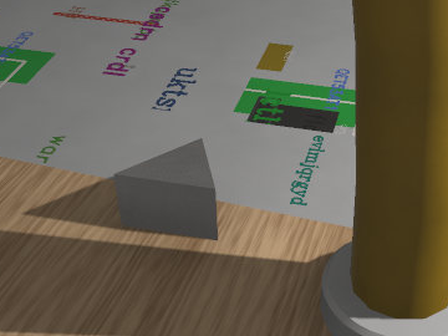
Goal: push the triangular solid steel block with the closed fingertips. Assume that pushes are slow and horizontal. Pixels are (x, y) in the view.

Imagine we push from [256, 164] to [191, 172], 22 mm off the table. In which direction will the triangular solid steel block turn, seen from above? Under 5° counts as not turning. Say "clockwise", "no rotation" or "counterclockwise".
counterclockwise
